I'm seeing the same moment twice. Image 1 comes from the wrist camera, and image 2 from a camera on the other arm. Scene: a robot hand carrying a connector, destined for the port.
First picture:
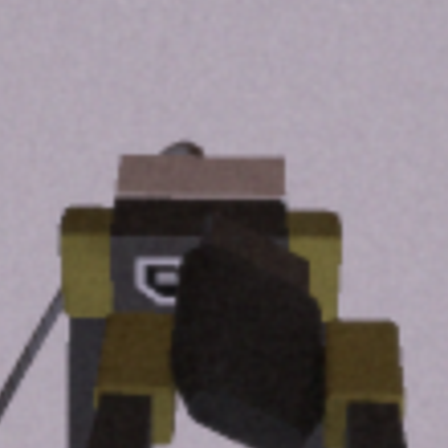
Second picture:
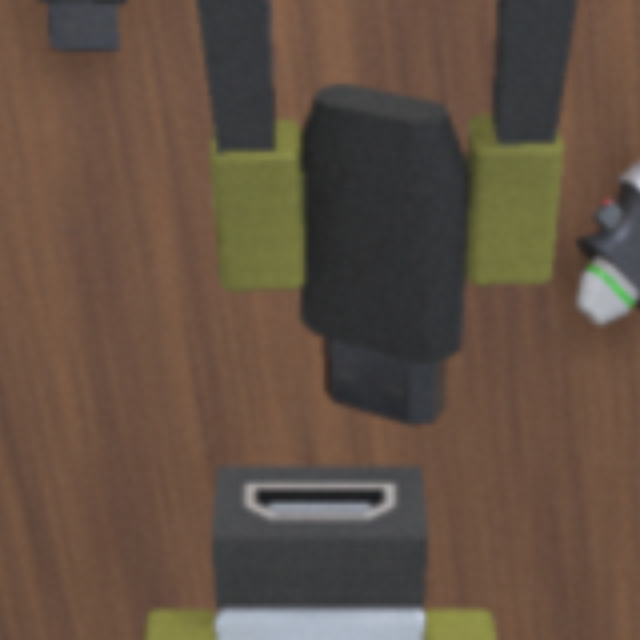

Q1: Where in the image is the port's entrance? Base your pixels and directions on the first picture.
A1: (198, 281)
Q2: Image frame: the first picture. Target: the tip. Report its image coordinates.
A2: (252, 246)
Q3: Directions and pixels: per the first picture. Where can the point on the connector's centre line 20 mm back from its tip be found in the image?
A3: (248, 345)
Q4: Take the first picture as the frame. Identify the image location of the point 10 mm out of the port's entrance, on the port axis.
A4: (197, 324)
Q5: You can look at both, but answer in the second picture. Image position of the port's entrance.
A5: (319, 501)
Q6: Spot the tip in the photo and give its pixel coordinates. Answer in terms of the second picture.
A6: (380, 405)
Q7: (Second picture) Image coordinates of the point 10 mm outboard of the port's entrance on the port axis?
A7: (319, 422)
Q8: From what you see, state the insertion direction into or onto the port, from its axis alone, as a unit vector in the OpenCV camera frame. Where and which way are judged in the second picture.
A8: [0.00, 0.75, 0.66]
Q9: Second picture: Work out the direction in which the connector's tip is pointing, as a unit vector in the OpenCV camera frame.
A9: [0.03, 0.72, 0.70]
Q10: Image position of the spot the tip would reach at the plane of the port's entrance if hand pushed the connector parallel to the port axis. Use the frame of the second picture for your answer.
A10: (378, 454)
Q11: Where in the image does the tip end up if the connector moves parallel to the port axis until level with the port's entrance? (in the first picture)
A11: (251, 221)
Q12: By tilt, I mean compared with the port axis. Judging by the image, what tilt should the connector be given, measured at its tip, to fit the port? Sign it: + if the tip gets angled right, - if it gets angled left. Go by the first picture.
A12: -2°
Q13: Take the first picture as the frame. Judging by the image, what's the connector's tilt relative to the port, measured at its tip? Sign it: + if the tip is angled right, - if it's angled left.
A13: 2°
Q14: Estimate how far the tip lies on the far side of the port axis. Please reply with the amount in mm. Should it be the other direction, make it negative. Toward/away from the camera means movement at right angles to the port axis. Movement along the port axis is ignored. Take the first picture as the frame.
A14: -9
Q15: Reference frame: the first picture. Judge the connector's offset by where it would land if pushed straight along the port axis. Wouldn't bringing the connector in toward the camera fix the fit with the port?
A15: No
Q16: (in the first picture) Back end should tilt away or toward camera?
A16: toward
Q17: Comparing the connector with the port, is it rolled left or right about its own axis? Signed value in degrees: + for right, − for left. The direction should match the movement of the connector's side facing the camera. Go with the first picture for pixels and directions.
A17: 30
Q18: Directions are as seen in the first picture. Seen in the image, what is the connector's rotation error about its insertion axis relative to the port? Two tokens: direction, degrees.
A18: clockwise 30
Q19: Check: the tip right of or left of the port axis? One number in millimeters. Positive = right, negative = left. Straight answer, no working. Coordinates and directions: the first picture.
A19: 7
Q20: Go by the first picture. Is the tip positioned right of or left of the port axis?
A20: right
